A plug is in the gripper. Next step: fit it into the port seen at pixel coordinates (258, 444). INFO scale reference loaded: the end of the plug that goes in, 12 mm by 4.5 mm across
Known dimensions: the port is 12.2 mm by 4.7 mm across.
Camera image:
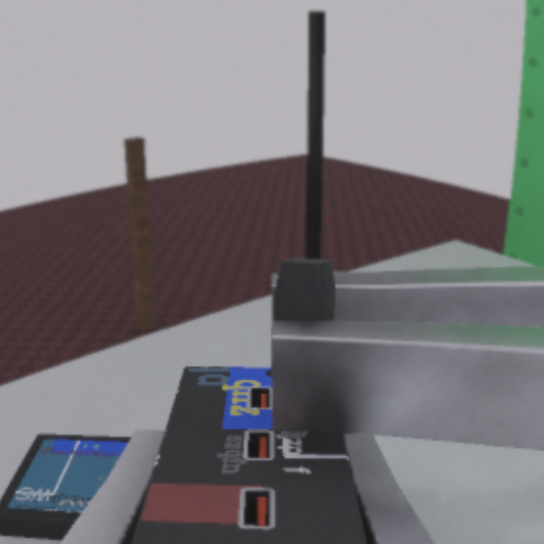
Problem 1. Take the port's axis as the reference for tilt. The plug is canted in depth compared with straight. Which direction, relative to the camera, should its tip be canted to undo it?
Away from the camera
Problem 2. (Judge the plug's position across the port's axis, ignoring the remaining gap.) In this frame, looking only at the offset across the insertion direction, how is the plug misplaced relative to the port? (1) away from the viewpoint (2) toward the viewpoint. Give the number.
1
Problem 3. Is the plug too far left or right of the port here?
right
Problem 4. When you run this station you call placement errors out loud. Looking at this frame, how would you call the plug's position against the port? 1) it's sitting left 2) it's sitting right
2
